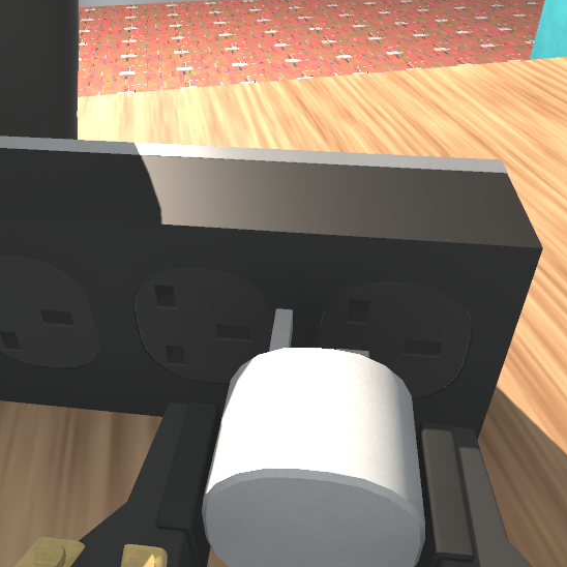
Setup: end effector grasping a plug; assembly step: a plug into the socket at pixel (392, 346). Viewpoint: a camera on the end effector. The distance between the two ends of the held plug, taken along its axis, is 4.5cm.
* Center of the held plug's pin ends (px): (322, 351)
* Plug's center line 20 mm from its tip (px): (317, 420)
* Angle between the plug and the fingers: 2°
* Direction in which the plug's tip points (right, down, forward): [0.11, -0.56, 0.82]
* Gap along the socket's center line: 3.5 mm
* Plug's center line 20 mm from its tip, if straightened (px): (317, 420)
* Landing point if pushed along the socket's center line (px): (322, 340)
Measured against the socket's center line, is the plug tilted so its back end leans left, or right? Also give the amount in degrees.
0°
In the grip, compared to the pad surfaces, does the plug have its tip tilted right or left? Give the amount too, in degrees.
1° right
